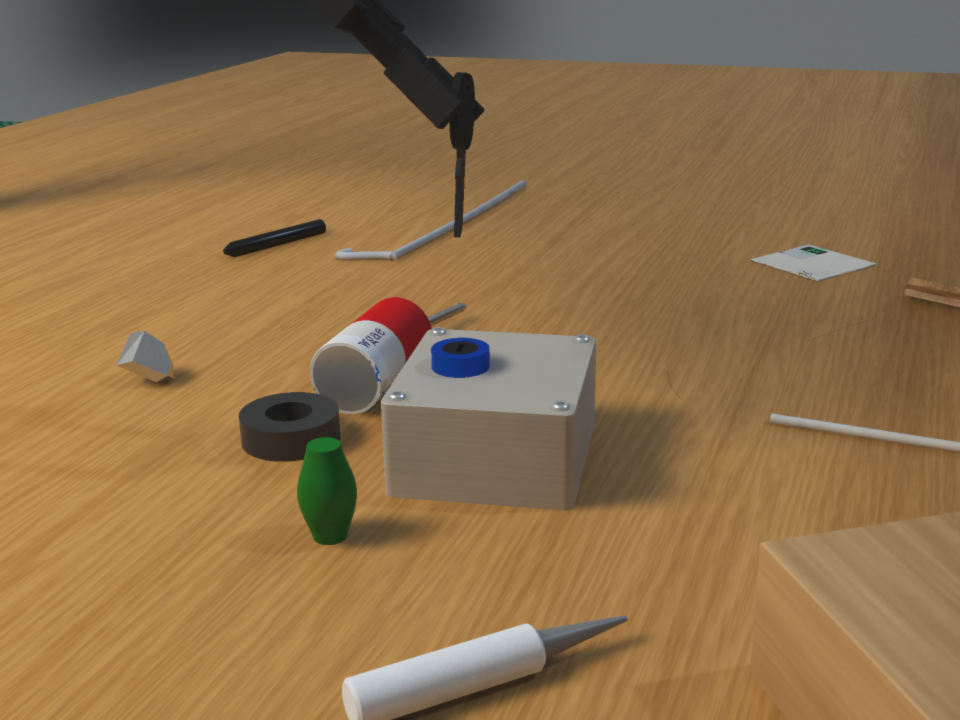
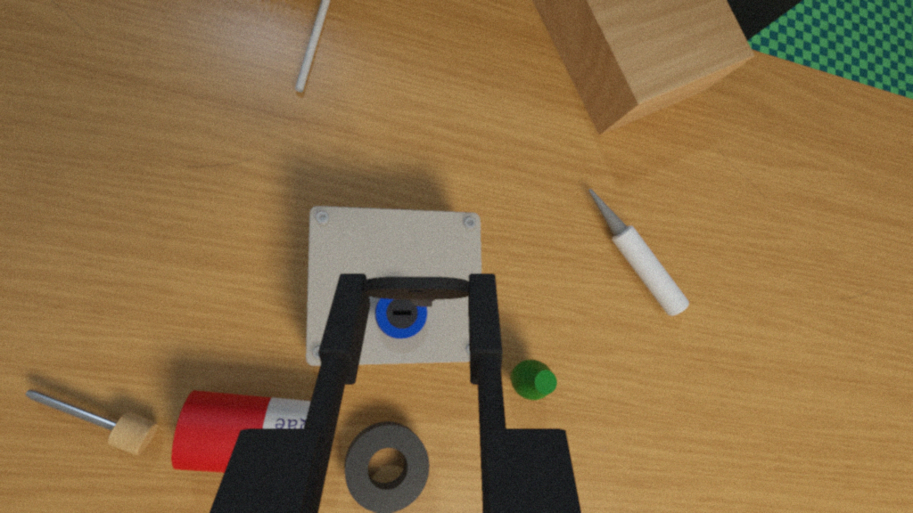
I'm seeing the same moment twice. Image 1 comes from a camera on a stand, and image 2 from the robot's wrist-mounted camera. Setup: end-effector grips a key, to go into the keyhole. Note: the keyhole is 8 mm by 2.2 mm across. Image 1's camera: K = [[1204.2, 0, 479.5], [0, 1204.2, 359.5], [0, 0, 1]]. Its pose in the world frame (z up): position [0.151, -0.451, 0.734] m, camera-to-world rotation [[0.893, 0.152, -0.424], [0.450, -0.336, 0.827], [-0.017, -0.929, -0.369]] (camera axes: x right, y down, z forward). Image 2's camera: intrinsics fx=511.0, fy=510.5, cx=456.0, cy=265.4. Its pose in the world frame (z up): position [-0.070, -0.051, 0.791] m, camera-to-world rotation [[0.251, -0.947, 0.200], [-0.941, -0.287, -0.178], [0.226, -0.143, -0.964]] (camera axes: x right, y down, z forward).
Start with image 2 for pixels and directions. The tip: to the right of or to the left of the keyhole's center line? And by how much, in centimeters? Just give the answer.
Right, 0.34 cm

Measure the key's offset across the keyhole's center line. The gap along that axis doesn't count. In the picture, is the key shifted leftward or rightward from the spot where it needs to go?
It's shifted rightward.

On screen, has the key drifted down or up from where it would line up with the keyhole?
Up

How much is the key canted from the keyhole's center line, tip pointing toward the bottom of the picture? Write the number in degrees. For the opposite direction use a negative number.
1

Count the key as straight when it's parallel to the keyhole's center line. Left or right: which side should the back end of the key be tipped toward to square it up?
Right

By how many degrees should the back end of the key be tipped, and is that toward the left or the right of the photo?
13°, toward the right.
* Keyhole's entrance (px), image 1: (460, 347)
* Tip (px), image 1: (457, 237)
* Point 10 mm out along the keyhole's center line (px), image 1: (459, 323)
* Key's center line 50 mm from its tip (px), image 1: (463, 97)
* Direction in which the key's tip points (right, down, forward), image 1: [-0.05, 0.99, 0.16]
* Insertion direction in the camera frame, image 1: [0.02, 0.93, 0.37]
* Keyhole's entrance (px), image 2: (402, 312)
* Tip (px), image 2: (427, 304)
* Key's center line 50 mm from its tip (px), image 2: (416, 286)
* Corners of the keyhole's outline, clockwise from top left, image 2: (392, 310), (411, 310), (411, 315), (392, 315)
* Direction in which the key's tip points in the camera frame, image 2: [0.00, 0.16, 0.99]
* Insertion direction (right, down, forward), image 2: [-0.23, 0.14, 0.96]
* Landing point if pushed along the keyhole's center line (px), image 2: (409, 311)
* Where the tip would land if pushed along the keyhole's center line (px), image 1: (460, 351)
